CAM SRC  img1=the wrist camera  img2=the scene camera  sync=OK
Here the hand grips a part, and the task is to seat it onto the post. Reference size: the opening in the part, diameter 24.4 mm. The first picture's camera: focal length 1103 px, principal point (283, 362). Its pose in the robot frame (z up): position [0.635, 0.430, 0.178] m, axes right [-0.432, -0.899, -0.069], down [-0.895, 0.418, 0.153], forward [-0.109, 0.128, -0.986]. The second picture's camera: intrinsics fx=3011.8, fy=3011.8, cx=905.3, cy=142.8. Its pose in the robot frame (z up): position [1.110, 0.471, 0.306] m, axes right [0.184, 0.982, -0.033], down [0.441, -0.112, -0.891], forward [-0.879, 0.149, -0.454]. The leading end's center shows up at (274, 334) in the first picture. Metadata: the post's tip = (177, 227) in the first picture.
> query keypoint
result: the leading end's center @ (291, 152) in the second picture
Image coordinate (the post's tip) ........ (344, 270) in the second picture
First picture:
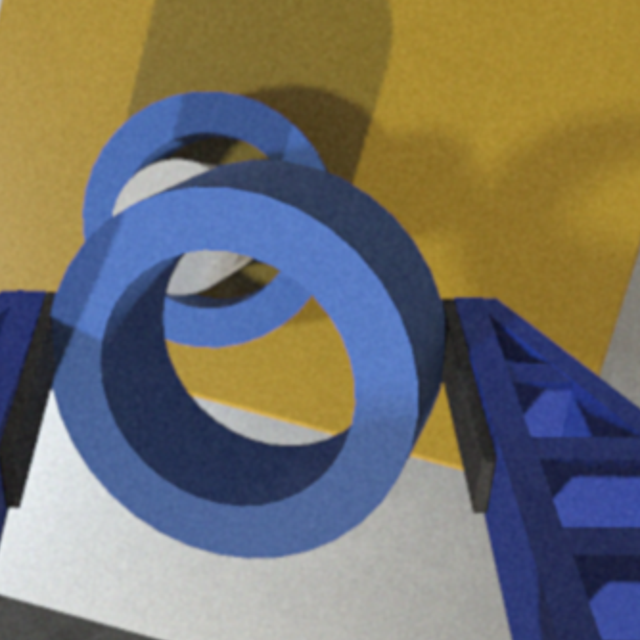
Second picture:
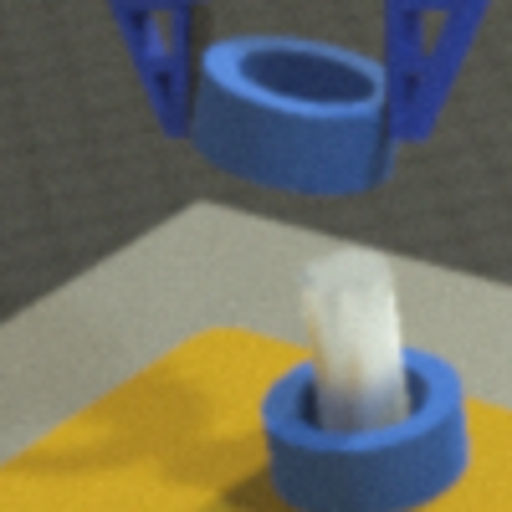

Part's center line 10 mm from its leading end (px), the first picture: (240, 366)
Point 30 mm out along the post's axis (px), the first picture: (122, 239)
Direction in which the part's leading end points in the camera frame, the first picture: [0.31, -0.33, 0.89]
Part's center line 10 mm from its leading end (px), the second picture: (302, 100)
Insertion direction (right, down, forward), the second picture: [0.03, 0.89, 0.45]
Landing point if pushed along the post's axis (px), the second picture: (303, 236)
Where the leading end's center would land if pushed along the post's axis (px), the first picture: (285, 315)
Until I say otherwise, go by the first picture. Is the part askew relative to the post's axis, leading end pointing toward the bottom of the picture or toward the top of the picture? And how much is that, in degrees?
10.7° up
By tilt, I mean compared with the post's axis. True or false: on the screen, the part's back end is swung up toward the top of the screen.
False
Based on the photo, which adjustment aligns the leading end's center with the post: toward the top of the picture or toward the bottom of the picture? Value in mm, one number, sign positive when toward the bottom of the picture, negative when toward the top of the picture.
-10.1
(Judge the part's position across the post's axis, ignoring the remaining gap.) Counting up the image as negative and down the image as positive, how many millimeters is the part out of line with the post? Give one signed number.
+10.1 mm
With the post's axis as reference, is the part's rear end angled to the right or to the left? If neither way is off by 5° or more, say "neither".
Left
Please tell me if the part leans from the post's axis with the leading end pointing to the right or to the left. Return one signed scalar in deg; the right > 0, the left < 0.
14.1
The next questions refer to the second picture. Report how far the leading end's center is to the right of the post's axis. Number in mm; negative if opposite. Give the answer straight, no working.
-6.2
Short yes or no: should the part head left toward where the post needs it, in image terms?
No
